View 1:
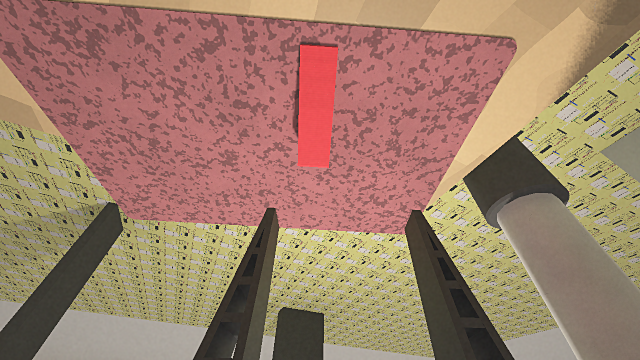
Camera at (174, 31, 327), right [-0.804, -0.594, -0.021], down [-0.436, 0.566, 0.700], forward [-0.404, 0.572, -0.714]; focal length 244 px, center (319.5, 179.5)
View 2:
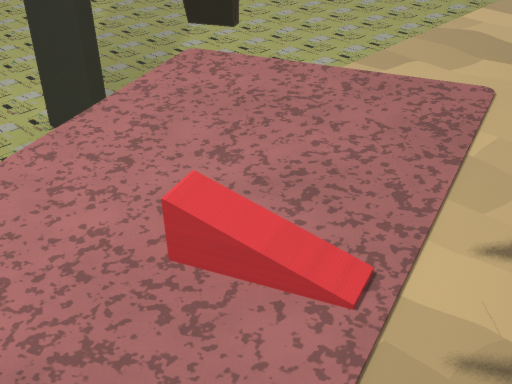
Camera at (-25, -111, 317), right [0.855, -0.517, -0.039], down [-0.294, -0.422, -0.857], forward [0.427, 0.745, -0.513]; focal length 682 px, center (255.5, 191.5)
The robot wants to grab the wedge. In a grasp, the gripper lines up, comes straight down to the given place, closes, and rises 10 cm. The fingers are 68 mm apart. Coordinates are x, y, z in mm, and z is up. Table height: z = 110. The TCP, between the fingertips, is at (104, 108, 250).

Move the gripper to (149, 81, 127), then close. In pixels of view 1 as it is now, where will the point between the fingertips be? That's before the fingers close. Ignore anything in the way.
(312, 45)

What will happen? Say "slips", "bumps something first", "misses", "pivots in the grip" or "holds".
misses
